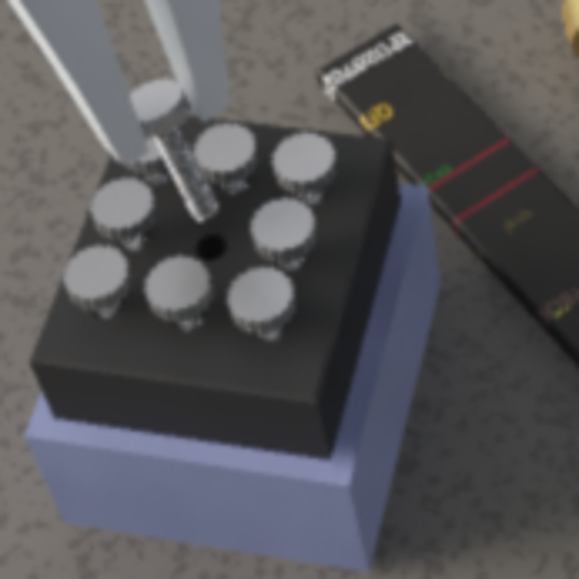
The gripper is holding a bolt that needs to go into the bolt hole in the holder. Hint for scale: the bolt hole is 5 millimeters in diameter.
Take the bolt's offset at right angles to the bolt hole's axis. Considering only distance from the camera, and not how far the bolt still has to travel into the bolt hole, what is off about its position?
It is too close to the camera

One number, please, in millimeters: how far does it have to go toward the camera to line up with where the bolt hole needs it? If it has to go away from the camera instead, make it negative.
-2.1 mm

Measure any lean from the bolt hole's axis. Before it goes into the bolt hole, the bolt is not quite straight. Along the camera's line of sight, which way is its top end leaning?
Away from the camera

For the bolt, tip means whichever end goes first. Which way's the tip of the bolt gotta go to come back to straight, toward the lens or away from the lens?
Away

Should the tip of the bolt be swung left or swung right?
It should be swung left.
